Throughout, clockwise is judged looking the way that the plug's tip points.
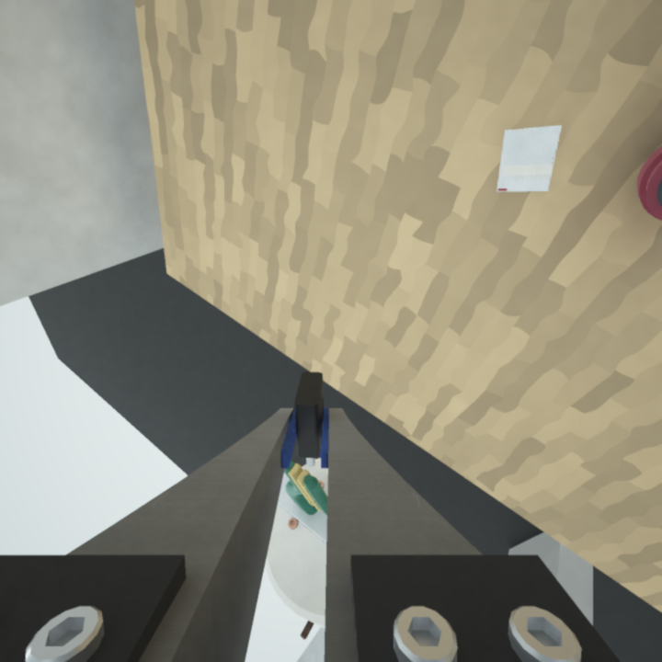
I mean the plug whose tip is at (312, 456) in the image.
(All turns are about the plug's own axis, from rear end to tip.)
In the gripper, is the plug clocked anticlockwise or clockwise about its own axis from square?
clockwise
